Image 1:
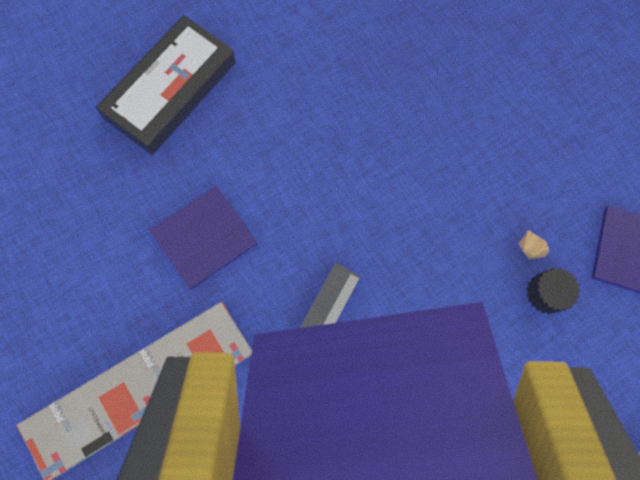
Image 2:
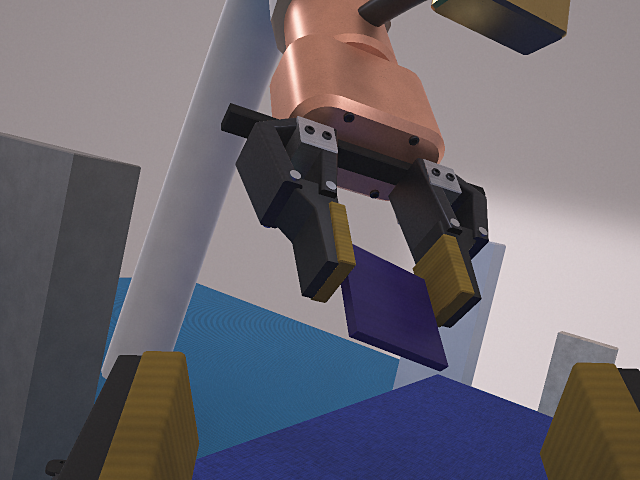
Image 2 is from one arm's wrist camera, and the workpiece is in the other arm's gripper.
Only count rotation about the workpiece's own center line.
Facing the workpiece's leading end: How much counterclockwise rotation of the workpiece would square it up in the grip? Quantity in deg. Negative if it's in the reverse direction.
13

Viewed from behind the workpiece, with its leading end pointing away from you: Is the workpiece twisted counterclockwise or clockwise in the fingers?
Counterclockwise

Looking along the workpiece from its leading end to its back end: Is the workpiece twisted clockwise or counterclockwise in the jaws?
Clockwise
